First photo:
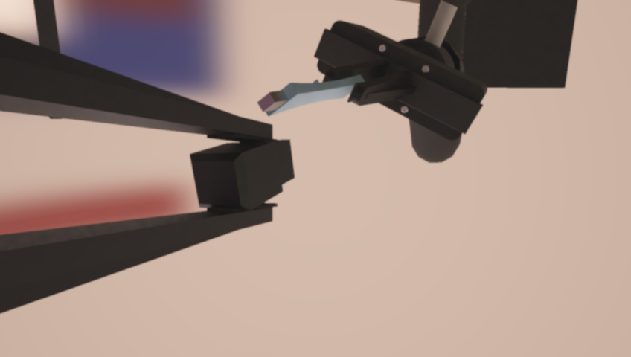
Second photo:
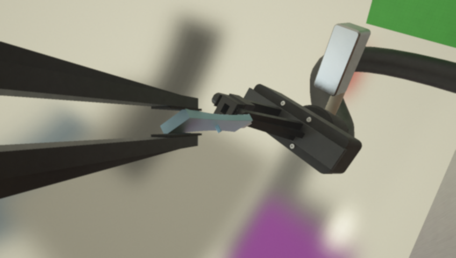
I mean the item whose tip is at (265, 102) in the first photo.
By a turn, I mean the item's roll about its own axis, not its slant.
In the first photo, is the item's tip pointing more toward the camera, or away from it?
Toward

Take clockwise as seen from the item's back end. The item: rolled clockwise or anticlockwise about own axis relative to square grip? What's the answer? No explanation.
Anticlockwise
